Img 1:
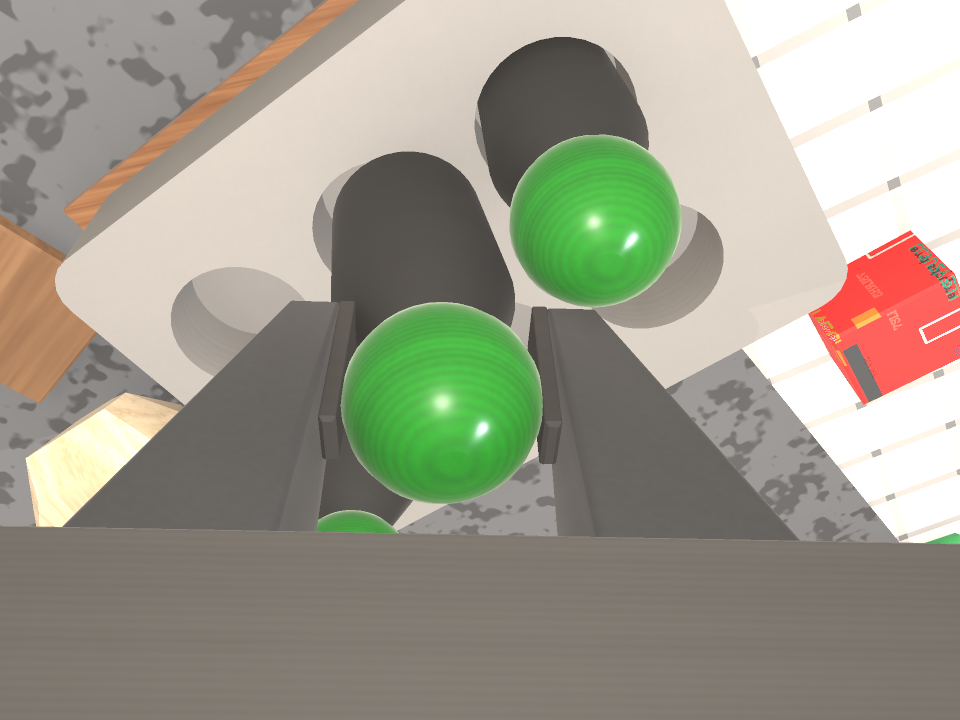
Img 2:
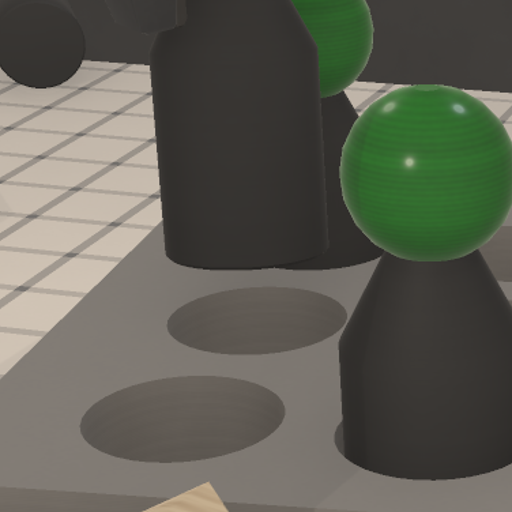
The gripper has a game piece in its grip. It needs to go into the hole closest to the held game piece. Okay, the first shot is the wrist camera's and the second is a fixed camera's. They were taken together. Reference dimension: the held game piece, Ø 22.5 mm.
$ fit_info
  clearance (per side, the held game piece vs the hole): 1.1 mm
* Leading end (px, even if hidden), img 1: (408, 224)
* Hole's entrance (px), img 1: (389, 232)
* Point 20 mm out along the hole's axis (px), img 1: (386, 298)
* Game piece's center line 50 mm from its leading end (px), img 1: (443, 408)
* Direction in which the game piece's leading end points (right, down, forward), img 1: [-0.14, -0.51, 0.85]
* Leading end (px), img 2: (248, 252)
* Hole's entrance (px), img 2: (257, 319)
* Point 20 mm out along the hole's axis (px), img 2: (247, 181)
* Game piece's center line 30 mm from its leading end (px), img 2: (233, 35)
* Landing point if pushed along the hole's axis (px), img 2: (251, 303)
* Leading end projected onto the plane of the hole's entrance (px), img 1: (408, 201)

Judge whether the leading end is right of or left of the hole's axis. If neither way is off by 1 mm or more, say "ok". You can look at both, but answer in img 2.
ok

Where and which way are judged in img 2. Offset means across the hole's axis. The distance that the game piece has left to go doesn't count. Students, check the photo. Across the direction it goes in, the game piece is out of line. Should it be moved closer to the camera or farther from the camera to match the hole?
Closer

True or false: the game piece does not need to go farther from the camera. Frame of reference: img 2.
True

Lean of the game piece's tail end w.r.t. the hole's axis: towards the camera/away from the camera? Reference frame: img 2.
Away
